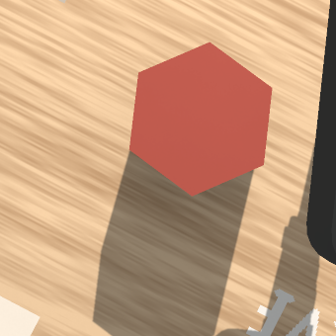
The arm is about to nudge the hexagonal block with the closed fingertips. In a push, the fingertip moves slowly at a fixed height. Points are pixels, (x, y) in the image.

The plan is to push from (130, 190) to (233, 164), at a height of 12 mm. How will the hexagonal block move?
It slides, and turns counterclockwise by about 30° (seen from above).

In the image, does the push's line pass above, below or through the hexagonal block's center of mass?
Below it

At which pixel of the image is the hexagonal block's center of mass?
(200, 124)

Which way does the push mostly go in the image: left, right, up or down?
right
